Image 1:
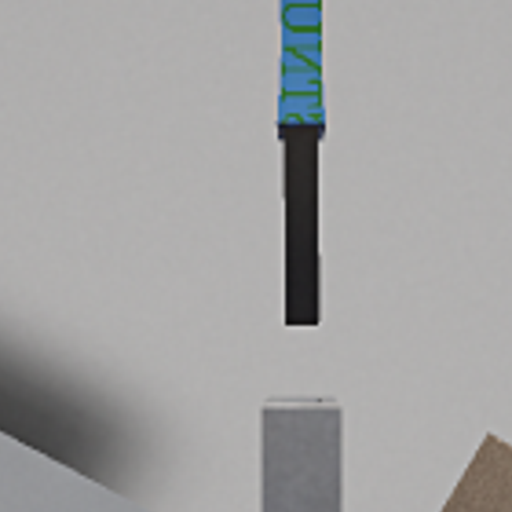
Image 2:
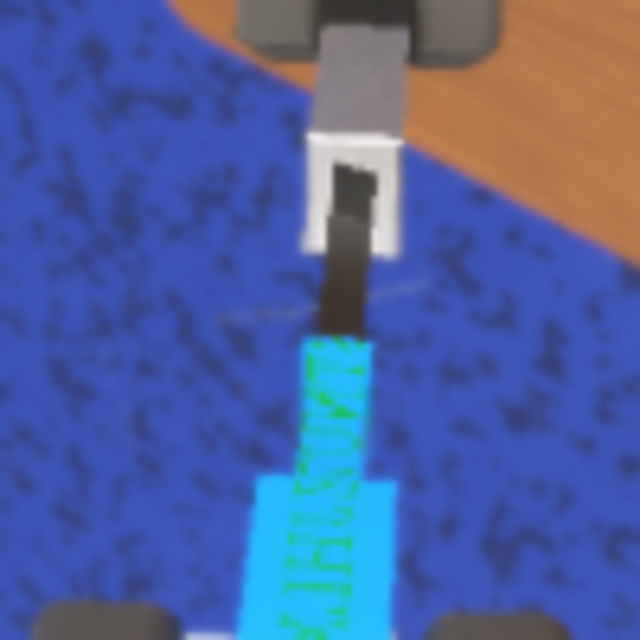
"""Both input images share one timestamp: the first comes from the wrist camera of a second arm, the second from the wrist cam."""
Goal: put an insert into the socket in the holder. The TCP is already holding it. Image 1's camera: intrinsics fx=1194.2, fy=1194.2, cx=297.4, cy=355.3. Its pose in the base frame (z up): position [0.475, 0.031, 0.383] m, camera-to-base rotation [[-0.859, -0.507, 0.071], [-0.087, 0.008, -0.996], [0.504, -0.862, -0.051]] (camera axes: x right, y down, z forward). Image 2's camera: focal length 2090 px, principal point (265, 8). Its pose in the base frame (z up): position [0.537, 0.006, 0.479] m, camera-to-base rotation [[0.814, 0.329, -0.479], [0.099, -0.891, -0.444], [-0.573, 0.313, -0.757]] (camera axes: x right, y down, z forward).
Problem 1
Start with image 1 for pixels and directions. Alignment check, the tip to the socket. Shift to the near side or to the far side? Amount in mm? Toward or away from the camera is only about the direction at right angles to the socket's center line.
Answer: 0.0 mm

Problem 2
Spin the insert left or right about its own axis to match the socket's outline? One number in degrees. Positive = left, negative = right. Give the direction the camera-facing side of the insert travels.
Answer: 0.0

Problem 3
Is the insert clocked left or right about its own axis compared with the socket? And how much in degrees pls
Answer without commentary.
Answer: 0.0 degrees
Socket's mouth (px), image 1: (301, 399)
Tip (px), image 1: (301, 325)
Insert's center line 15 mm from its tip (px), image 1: (301, 140)
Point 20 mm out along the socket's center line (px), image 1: (301, 153)
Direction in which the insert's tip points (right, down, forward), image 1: [0.00, 1.00, 0.01]
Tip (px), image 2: (348, 248)
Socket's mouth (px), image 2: (353, 199)
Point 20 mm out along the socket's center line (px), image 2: (338, 378)
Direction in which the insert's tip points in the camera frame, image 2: [0.08, -0.44, 0.90]
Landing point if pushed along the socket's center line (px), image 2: (353, 199)
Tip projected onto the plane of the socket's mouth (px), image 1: (301, 399)
